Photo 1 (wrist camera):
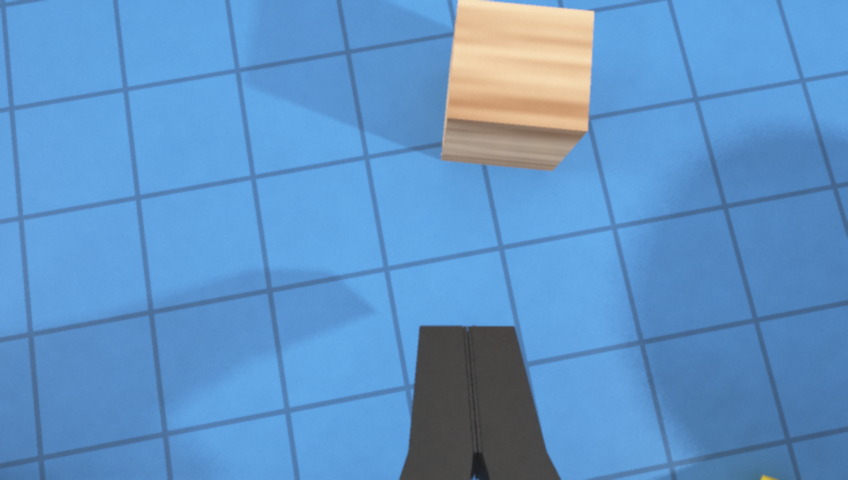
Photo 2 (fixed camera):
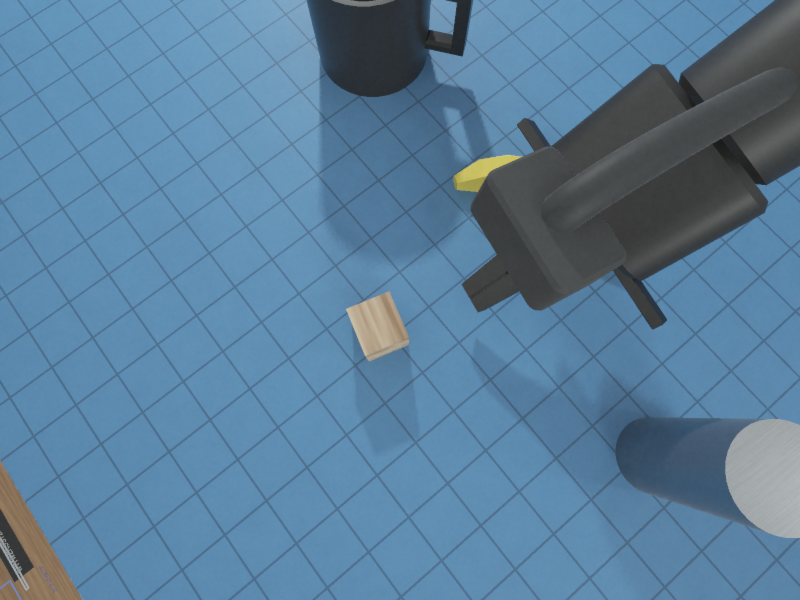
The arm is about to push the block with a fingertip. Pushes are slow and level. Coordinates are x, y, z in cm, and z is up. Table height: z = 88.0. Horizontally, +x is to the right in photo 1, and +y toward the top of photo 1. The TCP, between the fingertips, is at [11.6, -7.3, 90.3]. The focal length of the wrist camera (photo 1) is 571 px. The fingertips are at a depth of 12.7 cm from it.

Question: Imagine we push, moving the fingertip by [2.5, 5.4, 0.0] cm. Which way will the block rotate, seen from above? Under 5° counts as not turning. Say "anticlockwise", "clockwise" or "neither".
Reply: anticlockwise
